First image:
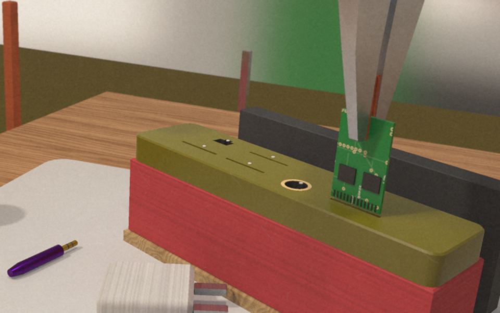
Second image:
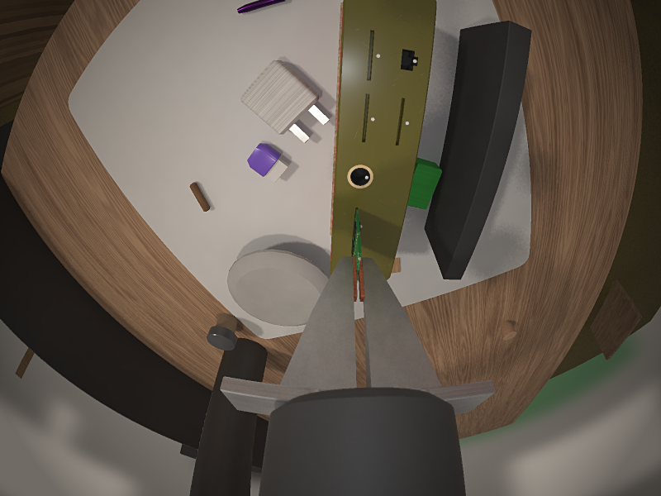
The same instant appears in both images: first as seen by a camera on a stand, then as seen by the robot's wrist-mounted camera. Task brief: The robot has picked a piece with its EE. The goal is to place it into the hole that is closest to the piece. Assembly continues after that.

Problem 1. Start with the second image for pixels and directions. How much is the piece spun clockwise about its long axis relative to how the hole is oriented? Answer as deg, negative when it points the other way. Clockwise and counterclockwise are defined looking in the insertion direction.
0
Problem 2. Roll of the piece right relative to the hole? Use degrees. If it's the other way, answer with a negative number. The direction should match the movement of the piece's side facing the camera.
0
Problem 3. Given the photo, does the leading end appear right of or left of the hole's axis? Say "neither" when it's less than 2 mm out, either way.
neither
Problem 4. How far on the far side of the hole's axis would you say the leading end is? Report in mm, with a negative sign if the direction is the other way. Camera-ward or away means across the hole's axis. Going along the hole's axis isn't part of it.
0.0
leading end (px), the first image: [355, 204]
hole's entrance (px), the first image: [354, 207]
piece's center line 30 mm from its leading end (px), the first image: [363, 145]
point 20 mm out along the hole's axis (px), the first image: [360, 168]
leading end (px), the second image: [355, 227]
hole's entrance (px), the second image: [355, 225]
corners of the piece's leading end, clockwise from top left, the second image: [356, 209], [358, 209], [354, 243], [352, 243]
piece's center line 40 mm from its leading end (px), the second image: [357, 267]
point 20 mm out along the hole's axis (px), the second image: [356, 243]
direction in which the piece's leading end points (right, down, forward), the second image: [0.05, -0.63, 0.78]
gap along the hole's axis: 1.5 mm
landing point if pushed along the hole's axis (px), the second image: [355, 226]
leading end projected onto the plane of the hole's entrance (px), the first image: [354, 207]
